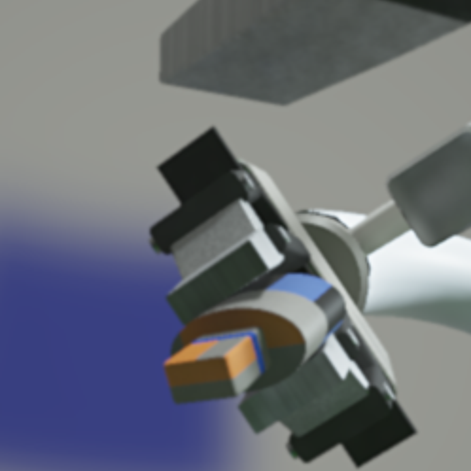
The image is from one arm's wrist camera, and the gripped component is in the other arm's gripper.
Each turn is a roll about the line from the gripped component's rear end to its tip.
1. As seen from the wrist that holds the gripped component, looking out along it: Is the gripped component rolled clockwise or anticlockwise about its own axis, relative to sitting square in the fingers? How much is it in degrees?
Anticlockwise, 21 degrees
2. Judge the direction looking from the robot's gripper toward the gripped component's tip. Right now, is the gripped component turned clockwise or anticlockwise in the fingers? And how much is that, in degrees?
Anticlockwise, 21 degrees
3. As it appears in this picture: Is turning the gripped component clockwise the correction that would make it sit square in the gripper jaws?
No
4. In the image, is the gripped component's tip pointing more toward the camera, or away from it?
Toward
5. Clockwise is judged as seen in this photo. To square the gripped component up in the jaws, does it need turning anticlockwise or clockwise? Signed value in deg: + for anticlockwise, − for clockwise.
+21
